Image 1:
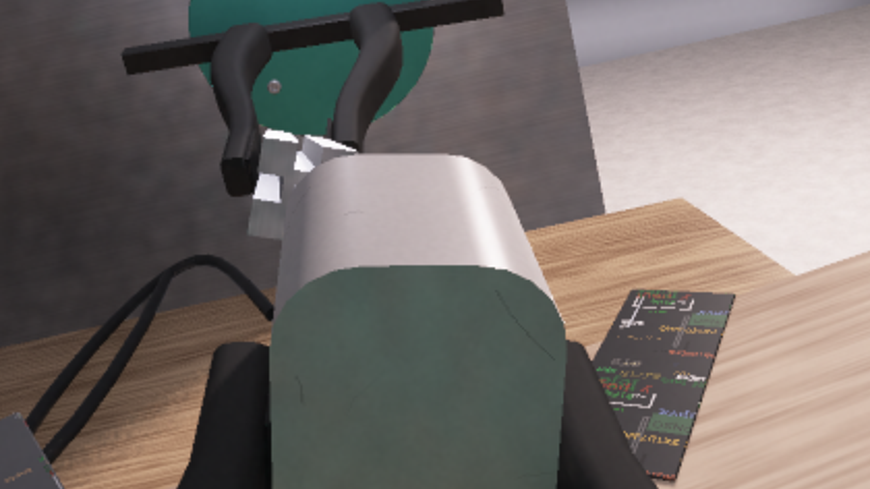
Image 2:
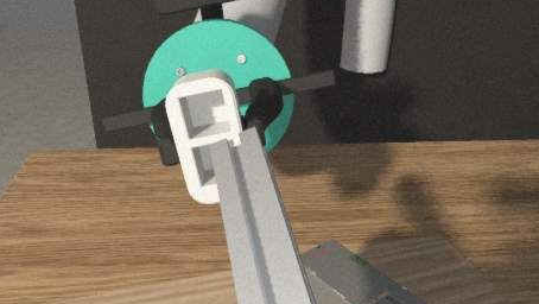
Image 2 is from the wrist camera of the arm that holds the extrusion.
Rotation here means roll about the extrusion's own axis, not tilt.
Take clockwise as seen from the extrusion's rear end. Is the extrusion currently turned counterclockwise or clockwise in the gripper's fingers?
Counterclockwise

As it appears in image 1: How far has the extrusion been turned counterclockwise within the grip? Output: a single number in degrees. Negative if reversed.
-18

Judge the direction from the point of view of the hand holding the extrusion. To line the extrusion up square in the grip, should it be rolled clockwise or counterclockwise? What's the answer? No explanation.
Clockwise

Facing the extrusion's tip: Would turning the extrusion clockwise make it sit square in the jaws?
No
